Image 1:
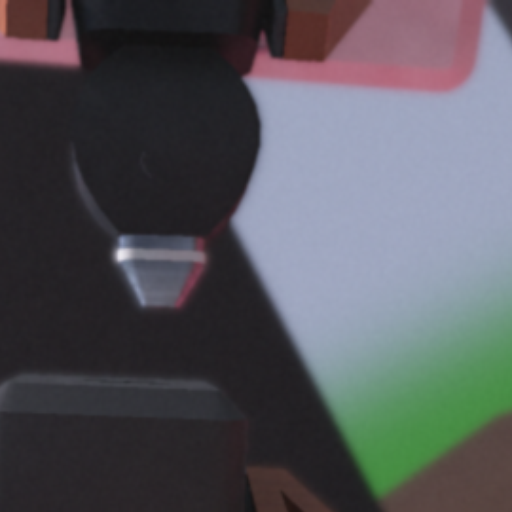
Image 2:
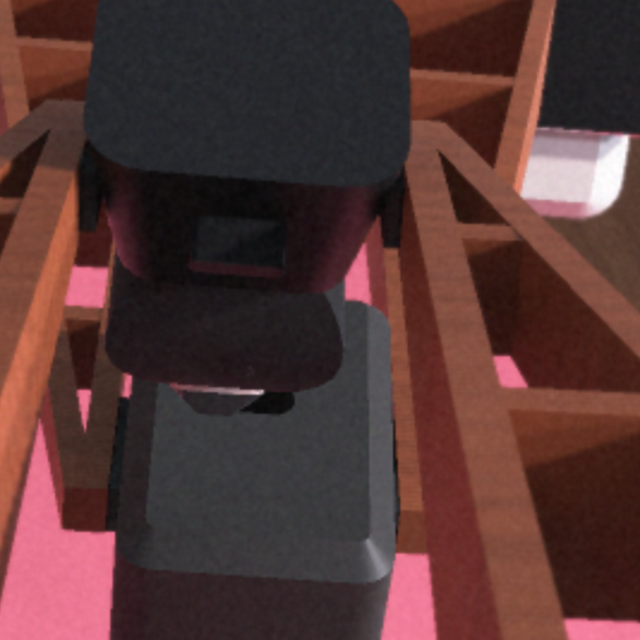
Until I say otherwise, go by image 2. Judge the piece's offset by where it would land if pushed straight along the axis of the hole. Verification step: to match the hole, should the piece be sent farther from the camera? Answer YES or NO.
YES
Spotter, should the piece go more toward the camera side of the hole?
No
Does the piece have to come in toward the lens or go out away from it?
out
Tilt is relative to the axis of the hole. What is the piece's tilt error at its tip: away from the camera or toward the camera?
The tip is off by 8° away from the camera.
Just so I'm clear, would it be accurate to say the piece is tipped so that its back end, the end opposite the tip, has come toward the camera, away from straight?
Yes
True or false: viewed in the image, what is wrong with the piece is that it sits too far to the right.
False
